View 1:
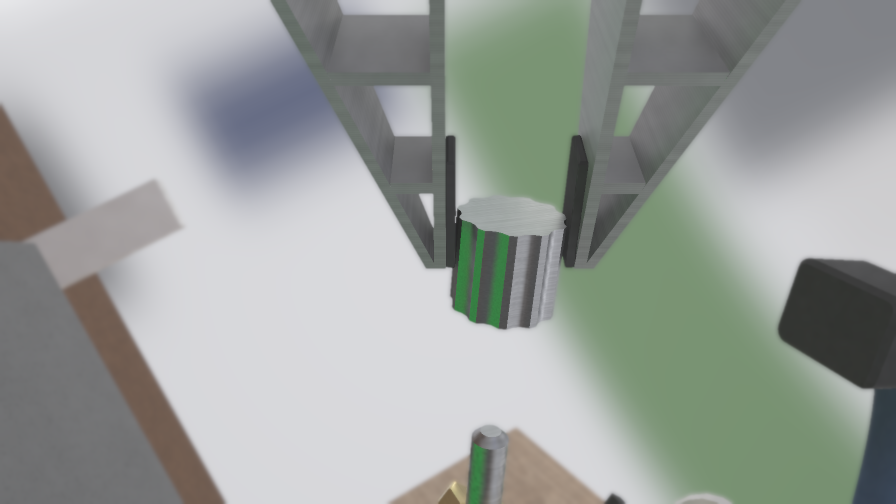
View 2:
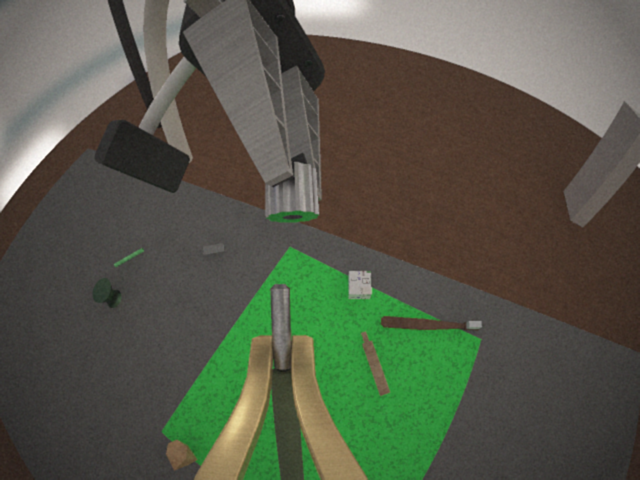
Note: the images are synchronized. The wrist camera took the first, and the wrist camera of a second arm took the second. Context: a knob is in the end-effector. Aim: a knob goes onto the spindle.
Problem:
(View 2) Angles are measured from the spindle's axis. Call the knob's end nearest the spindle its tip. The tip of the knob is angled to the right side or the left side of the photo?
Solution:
It is angled to the right side.

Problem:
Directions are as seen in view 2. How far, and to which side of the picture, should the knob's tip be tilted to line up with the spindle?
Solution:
2° to the left

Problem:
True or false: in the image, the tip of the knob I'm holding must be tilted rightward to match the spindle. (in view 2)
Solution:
False

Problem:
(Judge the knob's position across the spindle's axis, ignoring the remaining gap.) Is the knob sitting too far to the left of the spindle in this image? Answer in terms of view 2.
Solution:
No

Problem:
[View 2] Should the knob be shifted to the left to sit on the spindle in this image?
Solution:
Yes

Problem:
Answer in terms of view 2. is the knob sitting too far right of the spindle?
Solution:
yes

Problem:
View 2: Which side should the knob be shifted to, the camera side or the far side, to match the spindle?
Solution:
The far side, 3.1 mm.
